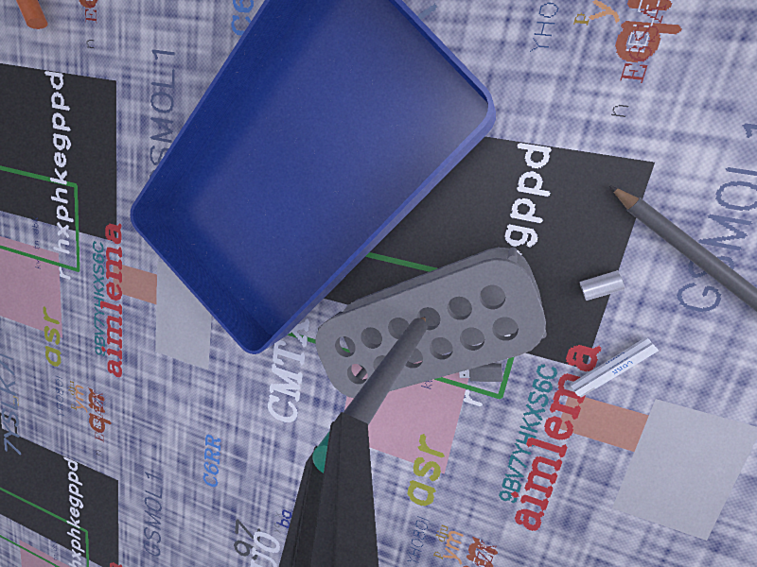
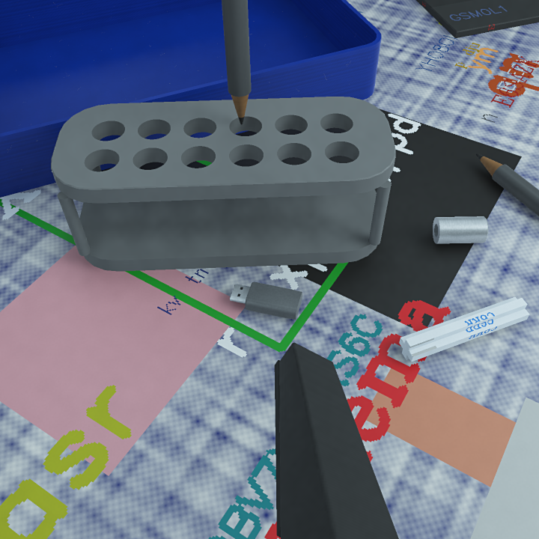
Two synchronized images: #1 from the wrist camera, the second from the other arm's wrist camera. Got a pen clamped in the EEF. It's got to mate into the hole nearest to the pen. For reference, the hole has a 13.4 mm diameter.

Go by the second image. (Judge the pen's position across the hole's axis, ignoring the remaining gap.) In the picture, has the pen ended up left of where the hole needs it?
Yes
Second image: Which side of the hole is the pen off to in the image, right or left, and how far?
Left, 1.6 mm
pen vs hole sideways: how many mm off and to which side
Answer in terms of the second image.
1.6 mm, left
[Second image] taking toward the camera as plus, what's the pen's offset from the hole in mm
-1.5 mm
